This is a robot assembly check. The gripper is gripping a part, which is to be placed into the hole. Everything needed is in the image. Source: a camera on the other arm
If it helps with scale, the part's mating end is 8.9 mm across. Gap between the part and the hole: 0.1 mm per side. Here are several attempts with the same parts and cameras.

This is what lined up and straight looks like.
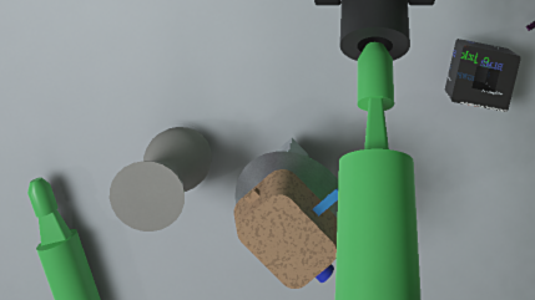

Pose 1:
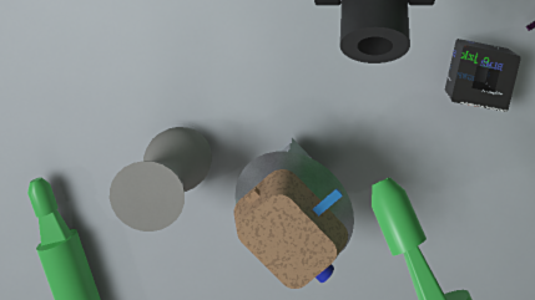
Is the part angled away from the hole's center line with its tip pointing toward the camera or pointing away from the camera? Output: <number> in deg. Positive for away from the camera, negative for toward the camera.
-17.6

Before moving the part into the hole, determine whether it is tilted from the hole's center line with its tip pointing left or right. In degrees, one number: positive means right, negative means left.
-23.5

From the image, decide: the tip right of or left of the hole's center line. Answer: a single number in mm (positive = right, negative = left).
+1.0

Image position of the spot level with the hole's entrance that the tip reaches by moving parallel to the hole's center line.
(379, 69)

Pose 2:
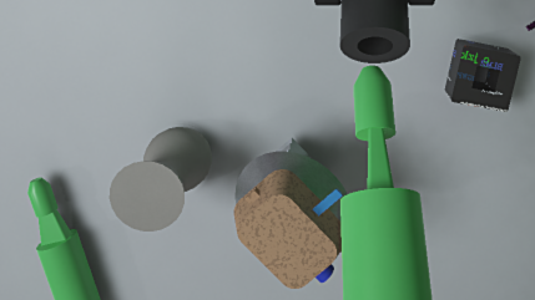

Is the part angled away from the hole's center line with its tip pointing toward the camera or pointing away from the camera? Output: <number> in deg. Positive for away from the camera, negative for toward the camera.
-1.1

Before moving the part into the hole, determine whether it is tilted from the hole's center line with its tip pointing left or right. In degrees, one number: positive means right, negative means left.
-3.3

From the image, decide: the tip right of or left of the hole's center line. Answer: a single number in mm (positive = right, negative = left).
-1.0

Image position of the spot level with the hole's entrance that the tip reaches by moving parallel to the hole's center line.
(370, 37)

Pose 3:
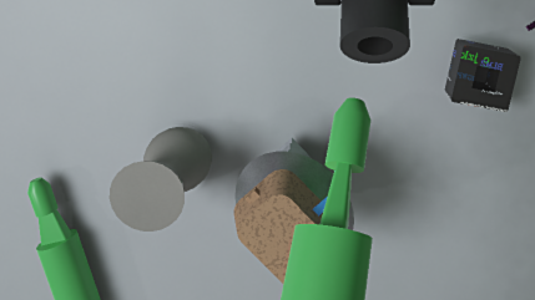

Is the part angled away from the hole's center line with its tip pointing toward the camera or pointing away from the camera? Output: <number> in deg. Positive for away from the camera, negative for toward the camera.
-2.9

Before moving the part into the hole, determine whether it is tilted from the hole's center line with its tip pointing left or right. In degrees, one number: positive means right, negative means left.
+8.1

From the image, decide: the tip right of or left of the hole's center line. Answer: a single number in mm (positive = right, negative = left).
-4.9

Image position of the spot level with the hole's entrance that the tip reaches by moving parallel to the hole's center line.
(355, 49)

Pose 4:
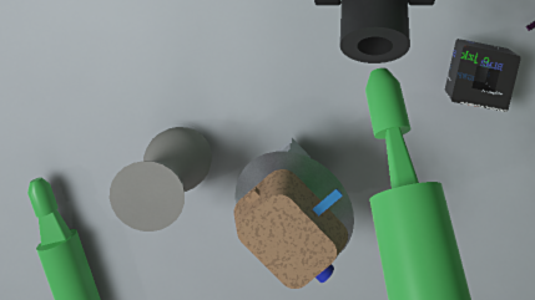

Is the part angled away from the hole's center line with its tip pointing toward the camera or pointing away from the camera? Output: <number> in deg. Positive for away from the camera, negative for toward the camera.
-5.1

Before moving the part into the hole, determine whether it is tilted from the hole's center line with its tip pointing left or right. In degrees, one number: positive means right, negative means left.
-10.7

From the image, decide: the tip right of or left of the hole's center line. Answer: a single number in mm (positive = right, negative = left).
+1.0

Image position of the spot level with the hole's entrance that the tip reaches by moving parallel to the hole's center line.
(378, 51)

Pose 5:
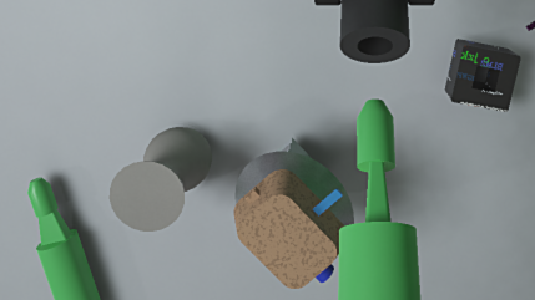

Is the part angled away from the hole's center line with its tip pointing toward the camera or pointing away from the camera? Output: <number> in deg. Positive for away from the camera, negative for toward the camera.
+0.2

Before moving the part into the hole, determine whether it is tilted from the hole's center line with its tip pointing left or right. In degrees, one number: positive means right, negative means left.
-0.7

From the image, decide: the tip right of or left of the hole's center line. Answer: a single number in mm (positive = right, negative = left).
-0.2

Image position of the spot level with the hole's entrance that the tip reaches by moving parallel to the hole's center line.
(374, 55)
